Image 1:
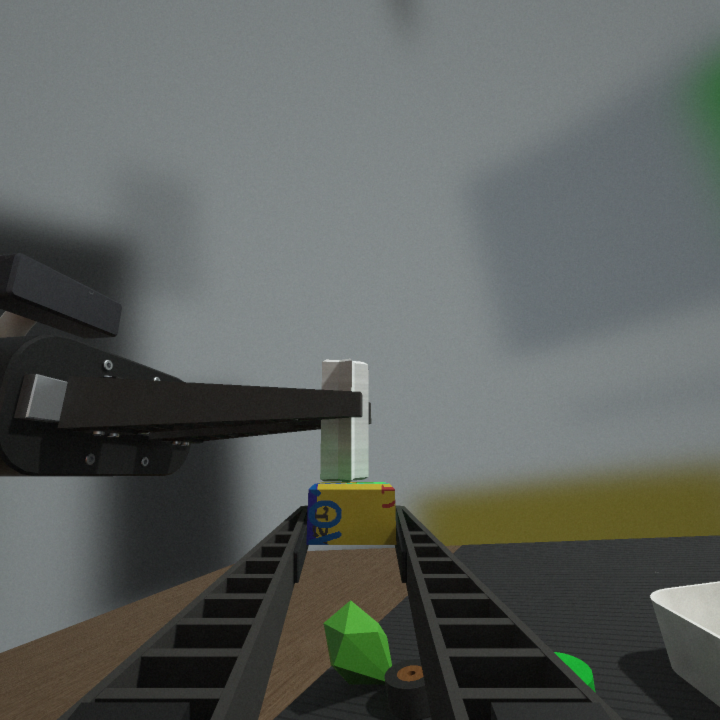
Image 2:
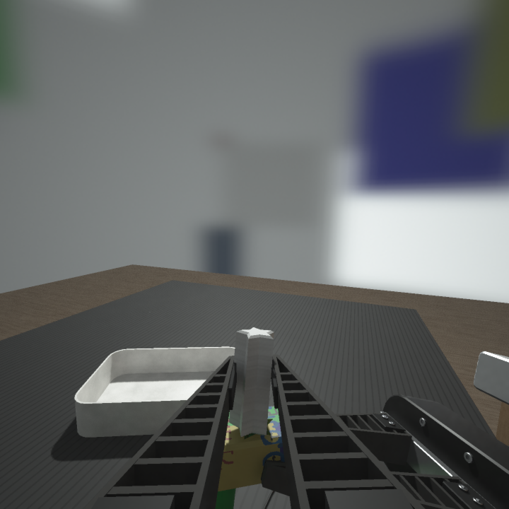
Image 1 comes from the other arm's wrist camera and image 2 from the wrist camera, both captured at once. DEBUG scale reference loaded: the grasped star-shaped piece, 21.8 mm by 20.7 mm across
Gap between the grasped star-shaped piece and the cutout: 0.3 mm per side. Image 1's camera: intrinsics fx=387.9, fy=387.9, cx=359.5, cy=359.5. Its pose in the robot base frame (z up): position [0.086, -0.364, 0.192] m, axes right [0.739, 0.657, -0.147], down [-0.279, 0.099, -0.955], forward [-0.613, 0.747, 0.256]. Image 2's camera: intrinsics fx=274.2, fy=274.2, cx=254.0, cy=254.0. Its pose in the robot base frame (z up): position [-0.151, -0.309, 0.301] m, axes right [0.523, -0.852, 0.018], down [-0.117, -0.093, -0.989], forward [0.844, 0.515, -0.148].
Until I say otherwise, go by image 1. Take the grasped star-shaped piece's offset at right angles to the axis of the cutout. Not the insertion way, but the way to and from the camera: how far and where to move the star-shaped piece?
3.2 mm closer to the camera
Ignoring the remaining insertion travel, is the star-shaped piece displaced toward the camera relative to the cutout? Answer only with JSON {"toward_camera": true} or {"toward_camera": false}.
{"toward_camera": false}
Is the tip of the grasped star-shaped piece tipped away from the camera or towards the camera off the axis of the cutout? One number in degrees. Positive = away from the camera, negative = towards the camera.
+6
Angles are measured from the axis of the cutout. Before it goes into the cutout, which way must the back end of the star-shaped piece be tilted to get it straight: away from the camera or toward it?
The back end must be tilted 6° away from the camera.
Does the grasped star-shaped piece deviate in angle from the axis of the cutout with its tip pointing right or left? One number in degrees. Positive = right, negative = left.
0
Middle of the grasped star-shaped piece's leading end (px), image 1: (342, 479)
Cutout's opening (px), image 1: (347, 482)
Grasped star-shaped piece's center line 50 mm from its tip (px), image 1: (343, 365)
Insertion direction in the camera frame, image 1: [0.00, 0.96, -0.28]
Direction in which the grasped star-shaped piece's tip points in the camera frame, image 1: [0.00, 0.99, -0.17]
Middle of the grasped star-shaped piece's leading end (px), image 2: (249, 427)
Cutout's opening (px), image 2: (254, 425)
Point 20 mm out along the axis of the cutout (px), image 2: (253, 389)
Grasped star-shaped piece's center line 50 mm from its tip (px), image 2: (256, 334)
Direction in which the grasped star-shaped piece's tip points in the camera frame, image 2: [-0.08, 1.00, -0.01]
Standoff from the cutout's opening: 1.1 mm
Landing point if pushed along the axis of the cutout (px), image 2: (249, 429)
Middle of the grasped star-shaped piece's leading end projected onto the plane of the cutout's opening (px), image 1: (342, 482)
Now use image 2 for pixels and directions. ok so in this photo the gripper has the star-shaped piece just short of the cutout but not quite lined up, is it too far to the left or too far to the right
too far to the left
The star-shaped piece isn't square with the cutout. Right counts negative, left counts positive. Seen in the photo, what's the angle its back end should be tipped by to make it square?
6°
